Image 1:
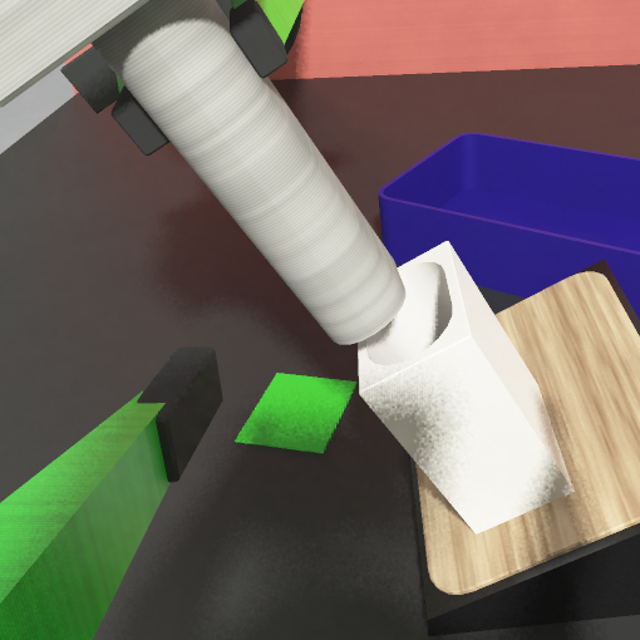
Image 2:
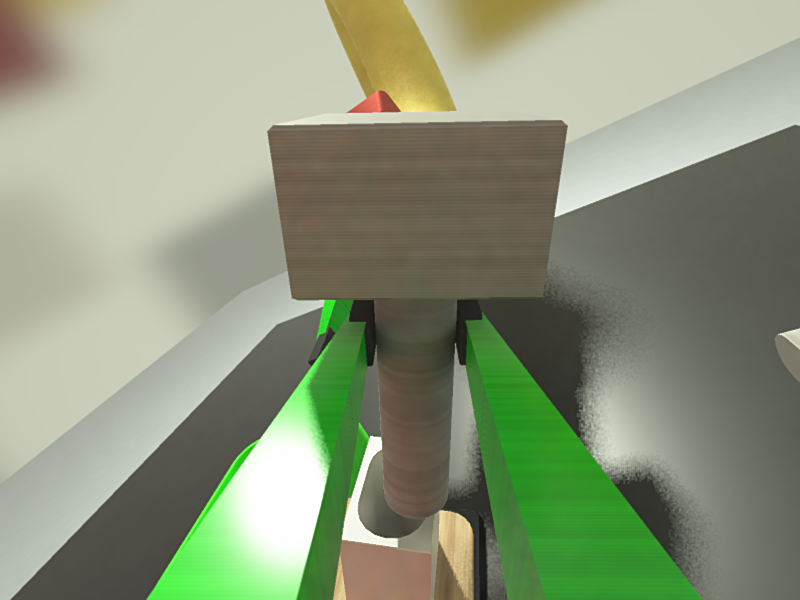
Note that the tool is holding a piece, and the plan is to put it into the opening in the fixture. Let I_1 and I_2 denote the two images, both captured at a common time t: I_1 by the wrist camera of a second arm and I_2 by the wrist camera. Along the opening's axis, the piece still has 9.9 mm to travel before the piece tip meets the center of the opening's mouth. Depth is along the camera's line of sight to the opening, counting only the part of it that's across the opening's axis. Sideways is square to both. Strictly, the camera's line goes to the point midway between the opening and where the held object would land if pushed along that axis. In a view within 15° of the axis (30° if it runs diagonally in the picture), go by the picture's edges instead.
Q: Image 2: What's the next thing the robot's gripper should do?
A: Roll the piece 8° clockwise, as seen from its tail end. Shift the piece 7.4 mm left and 1.3 mm away from the camera. Then guide it straight in.
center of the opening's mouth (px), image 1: (406, 310)
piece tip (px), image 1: (362, 296)
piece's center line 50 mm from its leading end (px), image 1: (244, 138)
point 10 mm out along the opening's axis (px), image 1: (387, 283)
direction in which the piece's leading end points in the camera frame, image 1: [0.50, 0.67, 0.55]
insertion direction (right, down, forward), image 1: [0.50, 0.67, 0.55]
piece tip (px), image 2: (415, 469)
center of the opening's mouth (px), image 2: (396, 485)
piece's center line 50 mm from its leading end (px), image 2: (415, 357)
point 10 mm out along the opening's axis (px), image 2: (395, 467)
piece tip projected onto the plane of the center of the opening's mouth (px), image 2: (415, 488)
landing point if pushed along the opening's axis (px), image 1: (382, 322)
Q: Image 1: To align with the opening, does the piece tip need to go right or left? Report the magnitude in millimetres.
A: right, 7.2 mm
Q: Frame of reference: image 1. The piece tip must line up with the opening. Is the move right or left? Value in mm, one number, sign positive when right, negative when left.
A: 7.2
